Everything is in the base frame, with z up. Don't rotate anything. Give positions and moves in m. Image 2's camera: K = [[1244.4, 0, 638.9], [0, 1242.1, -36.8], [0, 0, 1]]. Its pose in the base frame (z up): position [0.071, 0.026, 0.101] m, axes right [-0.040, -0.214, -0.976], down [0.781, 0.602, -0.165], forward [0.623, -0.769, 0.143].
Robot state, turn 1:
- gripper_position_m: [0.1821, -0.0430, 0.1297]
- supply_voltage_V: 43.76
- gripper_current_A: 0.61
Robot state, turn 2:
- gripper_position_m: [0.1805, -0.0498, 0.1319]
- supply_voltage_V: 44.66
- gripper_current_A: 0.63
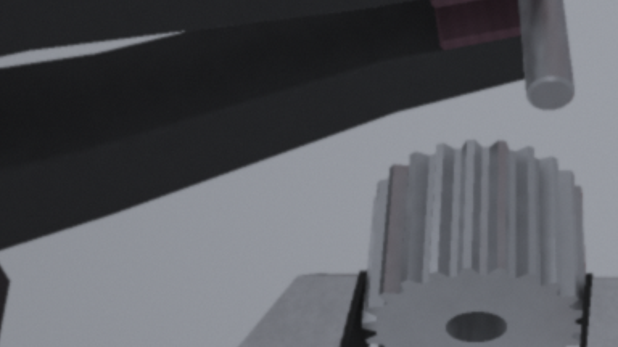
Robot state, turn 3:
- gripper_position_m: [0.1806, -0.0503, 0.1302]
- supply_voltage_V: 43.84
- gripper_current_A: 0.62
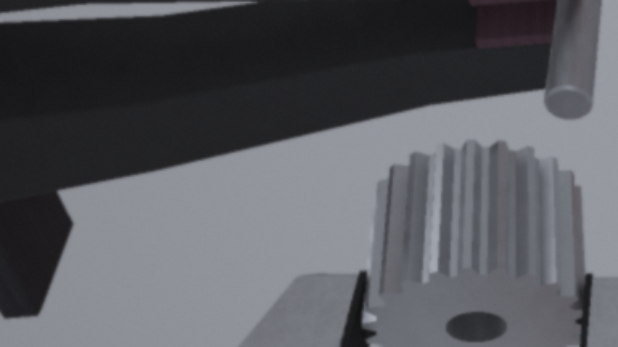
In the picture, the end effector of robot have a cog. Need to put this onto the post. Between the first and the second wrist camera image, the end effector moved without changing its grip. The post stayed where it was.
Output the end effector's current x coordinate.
0.1806
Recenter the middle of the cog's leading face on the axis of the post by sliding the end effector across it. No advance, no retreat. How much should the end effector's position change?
[-0.0035, -0.0016, -0.0087]
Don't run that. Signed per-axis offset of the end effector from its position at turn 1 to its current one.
[-0.0015, -0.0073, 0.0005]
